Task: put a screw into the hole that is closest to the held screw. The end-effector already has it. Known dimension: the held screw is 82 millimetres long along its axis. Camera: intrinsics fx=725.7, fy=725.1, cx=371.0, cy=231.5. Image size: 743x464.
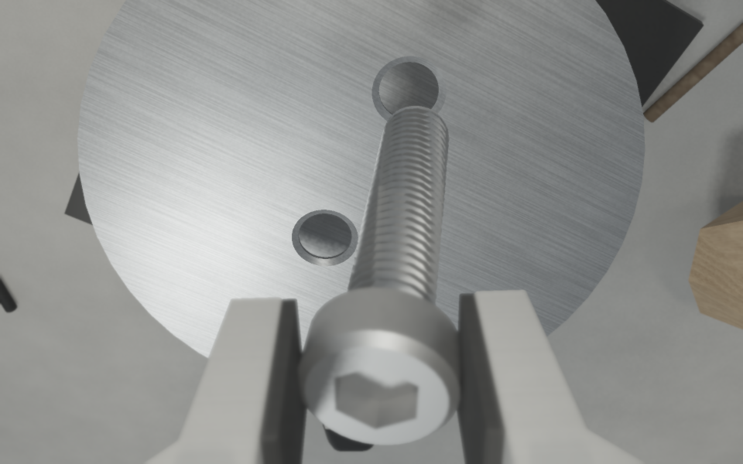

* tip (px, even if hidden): (416, 134)
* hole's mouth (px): (409, 92)
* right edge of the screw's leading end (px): (446, 131)
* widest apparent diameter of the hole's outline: 60 px
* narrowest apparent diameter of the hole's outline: 57 px
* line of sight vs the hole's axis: 21°
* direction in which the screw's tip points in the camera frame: [0.12, -0.59, 0.80]
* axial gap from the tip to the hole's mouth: 31 mm
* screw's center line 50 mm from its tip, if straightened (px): (433, 245)
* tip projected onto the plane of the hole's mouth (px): (409, 88)
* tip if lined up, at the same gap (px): (416, 138)
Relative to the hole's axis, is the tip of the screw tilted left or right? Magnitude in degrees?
right, 8°
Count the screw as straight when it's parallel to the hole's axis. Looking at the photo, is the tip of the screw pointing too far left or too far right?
It's pointing too far right.
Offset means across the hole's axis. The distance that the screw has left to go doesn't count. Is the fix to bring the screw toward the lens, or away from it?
Away from the lens, 1 mm.
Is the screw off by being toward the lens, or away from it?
Toward the lens, 1 mm.
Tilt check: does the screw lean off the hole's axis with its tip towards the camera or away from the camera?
towards
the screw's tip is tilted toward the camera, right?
yes
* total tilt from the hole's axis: 9°
